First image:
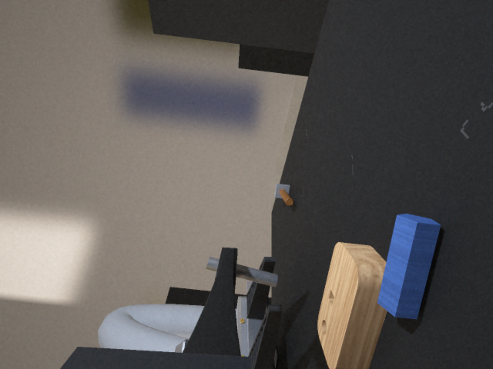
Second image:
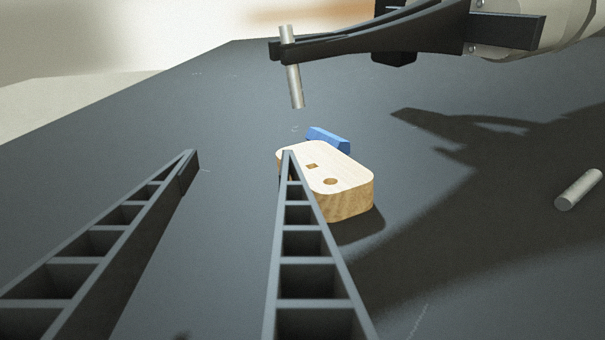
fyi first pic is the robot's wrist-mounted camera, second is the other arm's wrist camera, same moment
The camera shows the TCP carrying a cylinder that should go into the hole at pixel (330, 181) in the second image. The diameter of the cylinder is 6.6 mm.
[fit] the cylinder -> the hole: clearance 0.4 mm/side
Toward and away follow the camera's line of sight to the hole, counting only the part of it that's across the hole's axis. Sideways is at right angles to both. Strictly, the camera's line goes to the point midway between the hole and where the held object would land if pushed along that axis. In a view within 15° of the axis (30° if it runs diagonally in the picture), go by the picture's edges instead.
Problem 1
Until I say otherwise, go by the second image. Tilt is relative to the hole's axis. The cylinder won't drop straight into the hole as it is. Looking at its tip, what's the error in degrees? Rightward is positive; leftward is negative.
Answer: +4.6°
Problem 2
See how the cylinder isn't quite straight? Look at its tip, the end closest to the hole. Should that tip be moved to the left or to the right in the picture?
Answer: Left
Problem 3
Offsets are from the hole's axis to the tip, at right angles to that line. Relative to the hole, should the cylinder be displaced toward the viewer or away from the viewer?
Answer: Toward the viewer
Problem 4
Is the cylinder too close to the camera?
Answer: No.
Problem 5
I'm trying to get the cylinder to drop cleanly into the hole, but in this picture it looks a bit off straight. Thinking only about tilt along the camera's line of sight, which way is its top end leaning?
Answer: Away from the camera
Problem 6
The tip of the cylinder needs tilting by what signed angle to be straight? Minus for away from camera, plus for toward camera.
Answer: -8.5°
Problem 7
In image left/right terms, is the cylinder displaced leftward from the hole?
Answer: Yes
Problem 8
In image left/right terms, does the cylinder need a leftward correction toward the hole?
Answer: No
